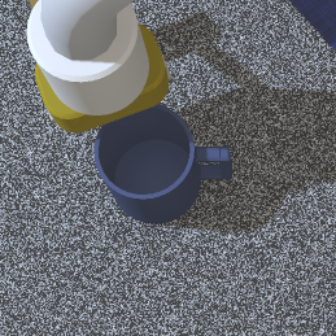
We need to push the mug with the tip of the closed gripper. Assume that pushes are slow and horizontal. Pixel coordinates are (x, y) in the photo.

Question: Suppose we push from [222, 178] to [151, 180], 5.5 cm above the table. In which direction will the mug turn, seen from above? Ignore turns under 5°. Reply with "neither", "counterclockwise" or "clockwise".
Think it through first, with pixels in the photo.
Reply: In the photo, it goes mostly left.
The center of mass is at [158, 167]. Projected to the push's height, it's at [156, 163].
The push's line passes below the center of mass.
Pushing left, below the center of mass, turns it clockwise.
Answer: clockwise
